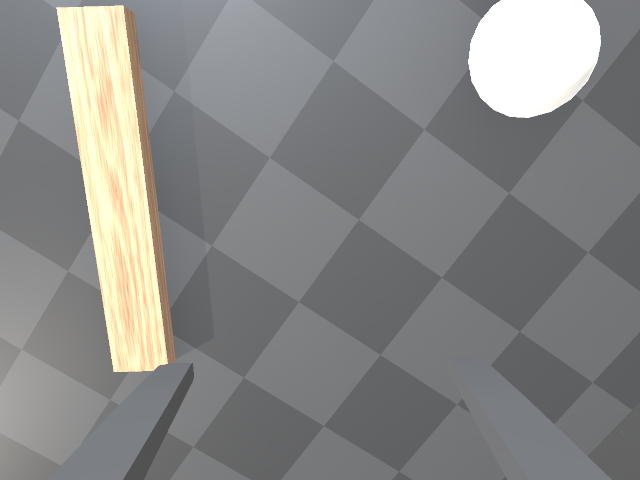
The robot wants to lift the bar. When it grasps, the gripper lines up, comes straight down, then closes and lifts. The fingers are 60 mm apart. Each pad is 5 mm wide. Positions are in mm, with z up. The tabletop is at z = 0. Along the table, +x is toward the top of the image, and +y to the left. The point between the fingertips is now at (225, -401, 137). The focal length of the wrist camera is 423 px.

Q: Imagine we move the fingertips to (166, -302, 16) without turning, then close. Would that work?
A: No.

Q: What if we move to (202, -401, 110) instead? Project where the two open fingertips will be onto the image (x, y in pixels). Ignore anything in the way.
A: (223, 388) and (416, 384)

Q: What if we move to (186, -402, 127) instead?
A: (216, 476) and (430, 471)

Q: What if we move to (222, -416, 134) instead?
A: (258, 372) and (504, 366)

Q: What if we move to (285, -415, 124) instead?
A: (254, 105) and (511, 100)
